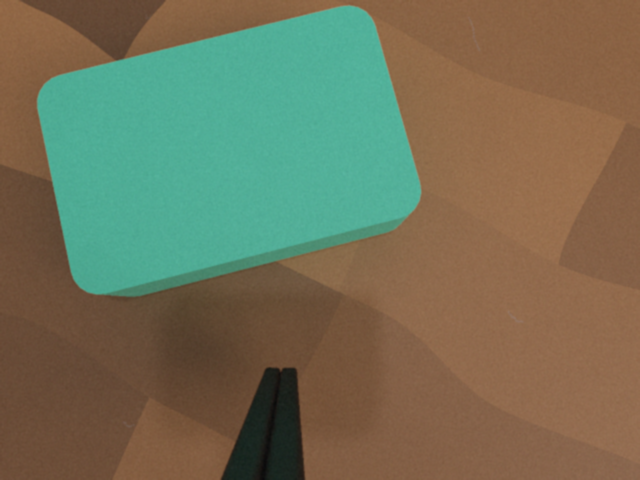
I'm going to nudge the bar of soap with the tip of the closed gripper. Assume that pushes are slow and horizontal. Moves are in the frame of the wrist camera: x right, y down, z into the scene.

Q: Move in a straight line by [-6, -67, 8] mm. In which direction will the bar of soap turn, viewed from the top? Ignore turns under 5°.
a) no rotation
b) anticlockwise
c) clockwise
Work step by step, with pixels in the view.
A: The push goes from [281, 394] to [262, 137].
In the view, it goes mostly up.
The center of mass is at [234, 159]. Projected to the push's height, it's at [231, 153].
The push's line passes right of the center of mass.
Pushing up, right of the center of mass, turns it counterclockwise.
Answer: b

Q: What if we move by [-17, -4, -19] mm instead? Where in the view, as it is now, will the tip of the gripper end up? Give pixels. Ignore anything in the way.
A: [199, 400]

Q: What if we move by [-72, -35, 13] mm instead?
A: [27, 255]

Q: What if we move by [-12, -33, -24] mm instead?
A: [221, 271]
